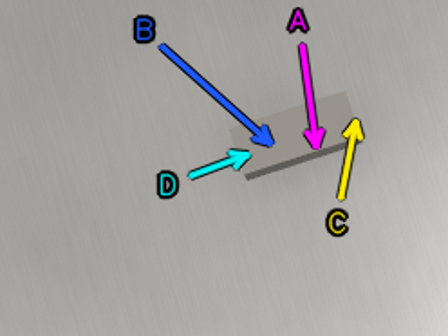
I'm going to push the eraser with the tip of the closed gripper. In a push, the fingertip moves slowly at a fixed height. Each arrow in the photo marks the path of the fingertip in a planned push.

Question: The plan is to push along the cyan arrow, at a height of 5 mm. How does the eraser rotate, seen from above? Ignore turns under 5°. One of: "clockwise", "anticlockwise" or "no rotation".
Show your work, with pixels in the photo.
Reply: The push goes from [191, 175] to [246, 154].
In the photo, it goes mostly right.
The center of mass is at [296, 136].
The push's line passes through the center of mass.
Pushing right, through the center of mass, slides it with almost no turn.
Answer: no rotation
